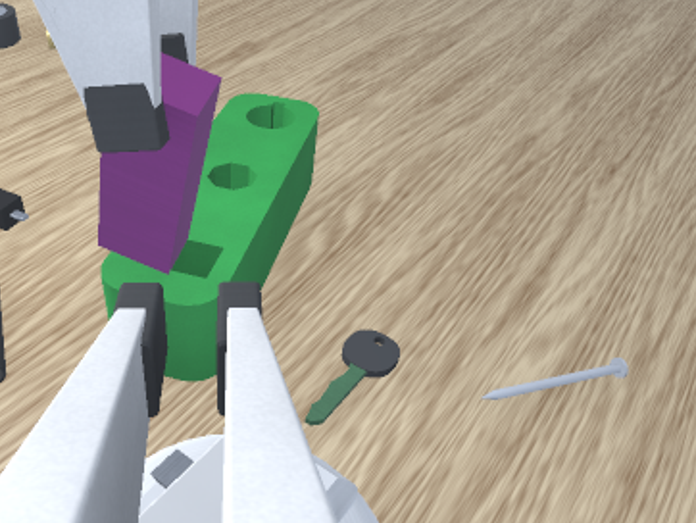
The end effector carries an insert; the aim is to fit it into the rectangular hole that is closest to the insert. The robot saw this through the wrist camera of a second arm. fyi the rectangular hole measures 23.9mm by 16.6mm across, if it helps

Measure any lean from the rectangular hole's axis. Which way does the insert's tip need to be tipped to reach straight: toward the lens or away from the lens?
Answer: Toward the lens, by 15°.
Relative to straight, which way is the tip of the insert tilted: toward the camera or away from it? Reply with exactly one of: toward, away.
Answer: away
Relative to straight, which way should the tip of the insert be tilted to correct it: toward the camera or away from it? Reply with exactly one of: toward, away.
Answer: toward
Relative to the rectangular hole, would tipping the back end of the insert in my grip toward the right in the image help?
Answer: No
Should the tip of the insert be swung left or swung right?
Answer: It should be swung right.
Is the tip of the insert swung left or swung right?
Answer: It's swung left.
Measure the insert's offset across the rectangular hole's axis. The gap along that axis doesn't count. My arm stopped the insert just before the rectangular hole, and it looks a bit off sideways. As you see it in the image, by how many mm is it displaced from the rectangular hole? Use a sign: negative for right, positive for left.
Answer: +11 mm
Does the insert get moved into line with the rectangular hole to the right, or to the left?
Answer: right
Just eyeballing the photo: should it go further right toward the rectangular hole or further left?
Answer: It should go further right.
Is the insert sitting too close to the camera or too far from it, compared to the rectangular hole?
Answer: Too close
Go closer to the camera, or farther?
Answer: Farther.
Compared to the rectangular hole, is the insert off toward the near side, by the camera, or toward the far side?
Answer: Toward the near side, 6 mm.
